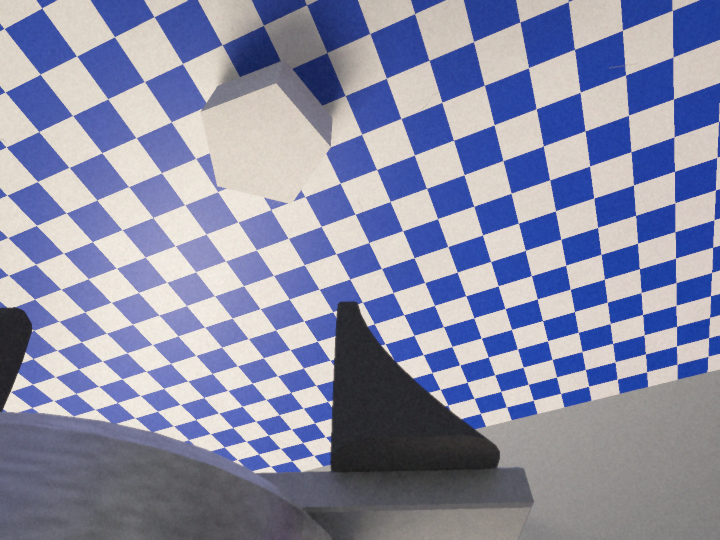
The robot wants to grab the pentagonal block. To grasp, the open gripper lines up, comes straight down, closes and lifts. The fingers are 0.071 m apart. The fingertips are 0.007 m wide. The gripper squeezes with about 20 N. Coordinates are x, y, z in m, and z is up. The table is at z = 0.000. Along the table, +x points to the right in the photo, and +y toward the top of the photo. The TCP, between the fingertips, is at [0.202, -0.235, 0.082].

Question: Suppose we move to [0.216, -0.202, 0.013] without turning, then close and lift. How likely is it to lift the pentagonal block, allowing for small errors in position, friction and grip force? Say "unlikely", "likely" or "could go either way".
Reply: could go either way
